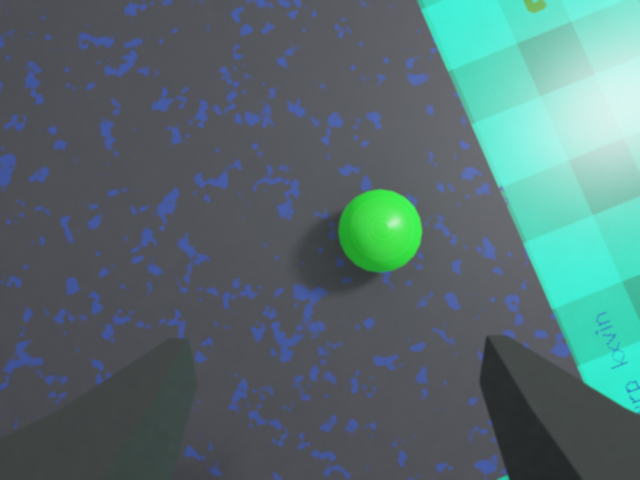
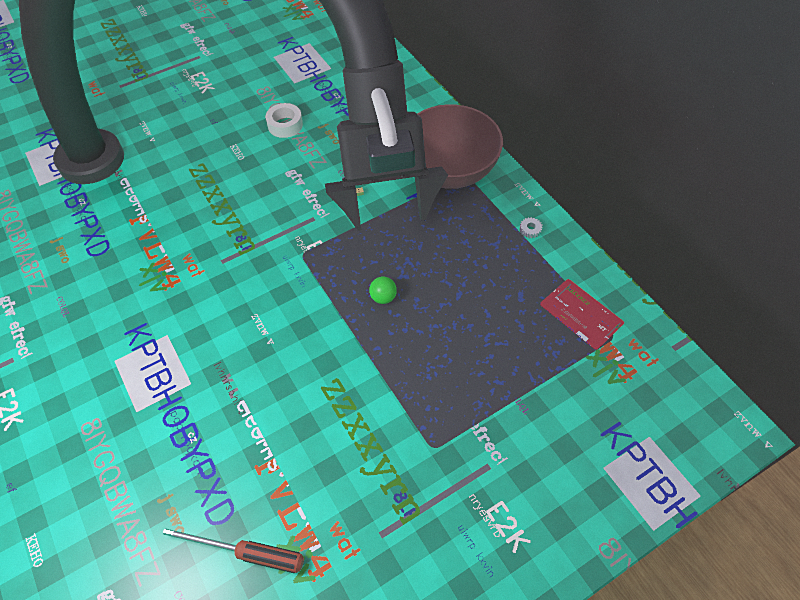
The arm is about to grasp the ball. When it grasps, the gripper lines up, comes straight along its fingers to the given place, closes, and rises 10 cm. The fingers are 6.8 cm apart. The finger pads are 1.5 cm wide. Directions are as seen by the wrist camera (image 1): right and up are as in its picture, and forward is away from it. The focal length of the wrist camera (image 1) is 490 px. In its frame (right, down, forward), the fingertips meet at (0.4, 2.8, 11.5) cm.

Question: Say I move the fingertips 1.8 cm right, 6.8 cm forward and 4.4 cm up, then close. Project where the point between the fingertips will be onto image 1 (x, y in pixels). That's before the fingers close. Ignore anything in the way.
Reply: (379, 196)

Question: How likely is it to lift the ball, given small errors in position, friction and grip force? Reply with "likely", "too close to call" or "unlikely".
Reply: unlikely
